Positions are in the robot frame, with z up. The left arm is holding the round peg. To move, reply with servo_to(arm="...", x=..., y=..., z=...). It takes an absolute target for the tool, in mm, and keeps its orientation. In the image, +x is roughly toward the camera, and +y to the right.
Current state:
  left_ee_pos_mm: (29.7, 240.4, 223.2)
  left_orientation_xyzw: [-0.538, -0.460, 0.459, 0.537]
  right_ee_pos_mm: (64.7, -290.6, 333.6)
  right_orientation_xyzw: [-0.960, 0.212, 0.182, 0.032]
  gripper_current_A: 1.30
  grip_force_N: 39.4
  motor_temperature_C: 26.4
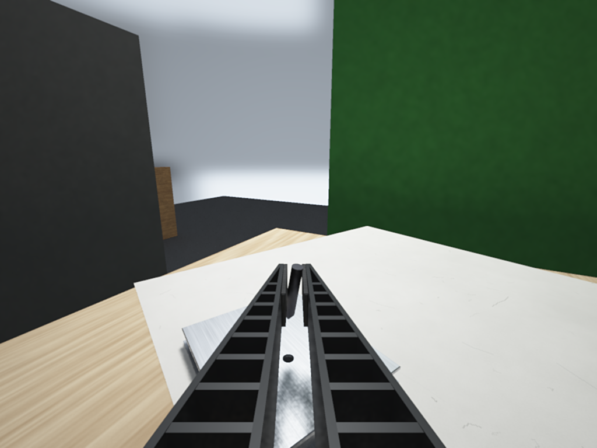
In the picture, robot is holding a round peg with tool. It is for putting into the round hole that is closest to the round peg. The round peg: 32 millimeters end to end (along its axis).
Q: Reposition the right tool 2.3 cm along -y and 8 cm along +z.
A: servo_to(arm="right", x=64.7, y=-313.6, z=413.6)
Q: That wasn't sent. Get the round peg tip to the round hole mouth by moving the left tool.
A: servo_to(arm="left", x=33.3, y=239.8, z=201.5)
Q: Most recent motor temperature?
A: 26.4 C
